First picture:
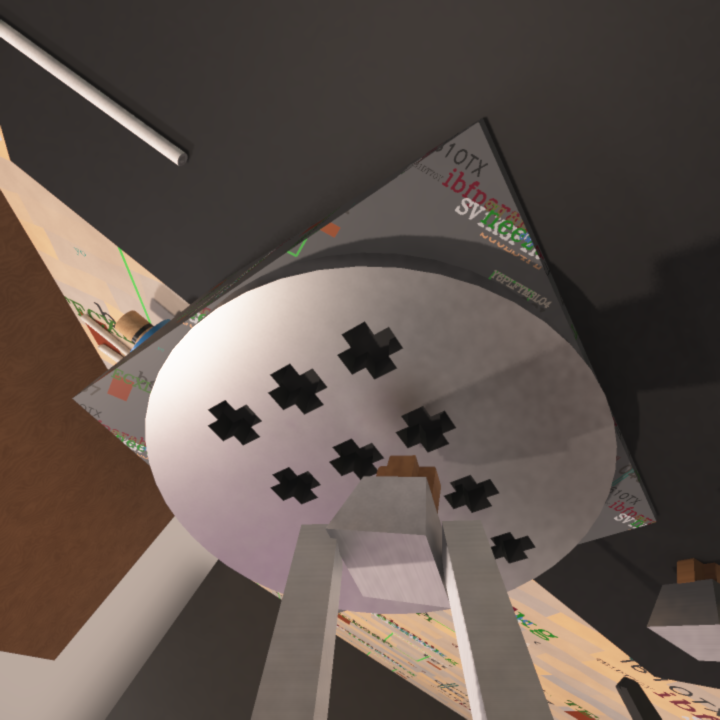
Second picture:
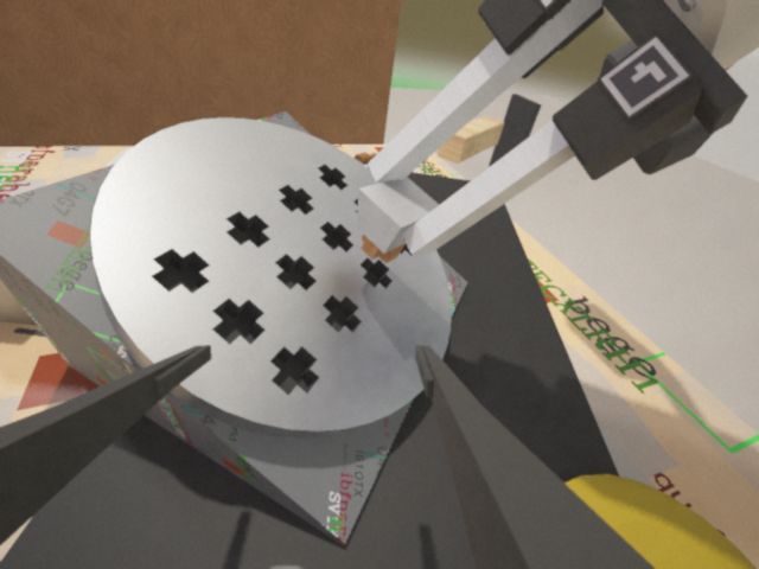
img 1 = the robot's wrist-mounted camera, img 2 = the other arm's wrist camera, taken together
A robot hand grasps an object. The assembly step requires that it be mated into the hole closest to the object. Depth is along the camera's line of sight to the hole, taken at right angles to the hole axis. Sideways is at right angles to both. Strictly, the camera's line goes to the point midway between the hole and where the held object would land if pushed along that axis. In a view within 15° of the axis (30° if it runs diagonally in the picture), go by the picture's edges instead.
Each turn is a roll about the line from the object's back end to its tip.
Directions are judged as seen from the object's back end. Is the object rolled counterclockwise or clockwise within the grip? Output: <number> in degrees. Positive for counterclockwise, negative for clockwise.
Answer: 13
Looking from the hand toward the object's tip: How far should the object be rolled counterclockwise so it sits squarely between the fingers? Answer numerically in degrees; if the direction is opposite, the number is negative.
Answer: -13
